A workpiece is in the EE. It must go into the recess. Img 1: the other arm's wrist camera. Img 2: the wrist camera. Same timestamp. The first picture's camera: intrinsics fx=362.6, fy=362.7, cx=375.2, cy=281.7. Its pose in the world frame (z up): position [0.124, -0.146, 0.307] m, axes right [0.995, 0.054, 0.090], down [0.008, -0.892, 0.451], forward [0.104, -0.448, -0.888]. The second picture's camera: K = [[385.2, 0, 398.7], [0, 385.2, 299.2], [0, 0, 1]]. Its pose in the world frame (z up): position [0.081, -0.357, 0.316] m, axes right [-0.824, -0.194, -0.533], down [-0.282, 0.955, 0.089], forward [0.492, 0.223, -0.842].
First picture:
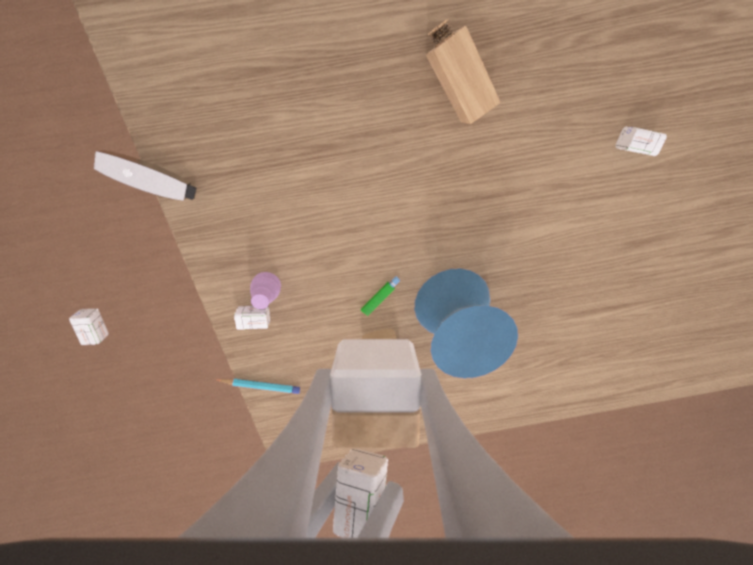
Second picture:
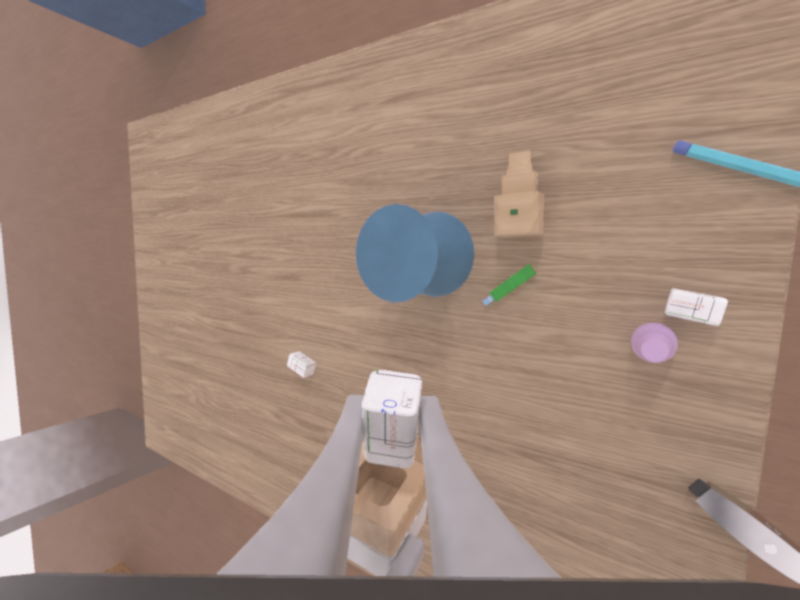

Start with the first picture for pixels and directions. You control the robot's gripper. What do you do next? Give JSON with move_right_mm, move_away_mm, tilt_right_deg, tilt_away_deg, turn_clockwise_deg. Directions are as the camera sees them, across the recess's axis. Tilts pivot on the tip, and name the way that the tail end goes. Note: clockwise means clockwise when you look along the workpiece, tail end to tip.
{"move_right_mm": 4.9, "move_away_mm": -1.5, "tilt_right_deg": 5, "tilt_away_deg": 10, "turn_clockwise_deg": 20}

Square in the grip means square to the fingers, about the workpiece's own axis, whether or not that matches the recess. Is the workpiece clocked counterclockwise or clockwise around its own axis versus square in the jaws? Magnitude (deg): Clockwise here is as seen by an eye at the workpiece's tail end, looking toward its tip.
9.0° clockwise

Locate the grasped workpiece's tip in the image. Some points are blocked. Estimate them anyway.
(363, 461)

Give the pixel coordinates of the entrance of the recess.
(375, 422)

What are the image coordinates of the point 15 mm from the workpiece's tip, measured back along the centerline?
(360, 496)

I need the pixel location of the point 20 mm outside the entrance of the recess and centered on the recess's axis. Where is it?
(375, 466)

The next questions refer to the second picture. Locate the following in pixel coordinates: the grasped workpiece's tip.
(391, 444)

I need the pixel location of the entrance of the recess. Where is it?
(377, 479)

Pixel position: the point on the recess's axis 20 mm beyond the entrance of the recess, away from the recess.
(377, 438)

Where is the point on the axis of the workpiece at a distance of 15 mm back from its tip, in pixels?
(392, 417)

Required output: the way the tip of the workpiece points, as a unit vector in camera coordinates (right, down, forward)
[-0.02, 0.82, 0.57]

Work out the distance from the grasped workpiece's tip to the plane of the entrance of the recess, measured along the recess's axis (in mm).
19

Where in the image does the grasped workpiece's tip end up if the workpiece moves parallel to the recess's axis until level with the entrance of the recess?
(390, 482)

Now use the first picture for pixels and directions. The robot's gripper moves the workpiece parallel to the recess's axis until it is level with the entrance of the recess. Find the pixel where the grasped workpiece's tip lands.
(363, 420)
